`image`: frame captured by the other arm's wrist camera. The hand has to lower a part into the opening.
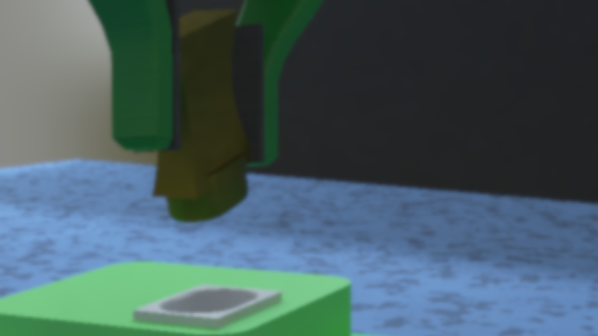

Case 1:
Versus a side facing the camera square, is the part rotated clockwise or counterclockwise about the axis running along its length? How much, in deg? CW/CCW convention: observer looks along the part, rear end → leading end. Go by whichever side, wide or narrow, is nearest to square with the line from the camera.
31° clockwise

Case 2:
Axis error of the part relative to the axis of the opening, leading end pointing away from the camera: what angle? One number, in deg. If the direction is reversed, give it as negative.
+10

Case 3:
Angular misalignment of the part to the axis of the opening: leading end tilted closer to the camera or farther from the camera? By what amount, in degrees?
10° farther

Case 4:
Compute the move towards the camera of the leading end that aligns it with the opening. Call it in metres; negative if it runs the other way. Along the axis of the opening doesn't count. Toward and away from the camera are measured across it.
+0.003

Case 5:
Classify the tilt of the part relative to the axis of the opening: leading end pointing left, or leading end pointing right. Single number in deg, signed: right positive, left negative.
+6

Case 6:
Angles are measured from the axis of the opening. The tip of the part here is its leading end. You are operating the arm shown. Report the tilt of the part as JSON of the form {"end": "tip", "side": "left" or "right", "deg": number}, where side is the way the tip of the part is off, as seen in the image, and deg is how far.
{"end": "tip", "side": "right", "deg": 6}
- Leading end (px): (209, 205)
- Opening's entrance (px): (209, 300)
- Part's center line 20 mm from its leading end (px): (197, 113)
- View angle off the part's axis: 72°
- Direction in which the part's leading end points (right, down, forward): [0.11, 0.92, 0.37]
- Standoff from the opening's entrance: 0.020 m
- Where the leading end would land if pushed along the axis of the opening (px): (211, 297)
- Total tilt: 12°
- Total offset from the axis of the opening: 0.003 m
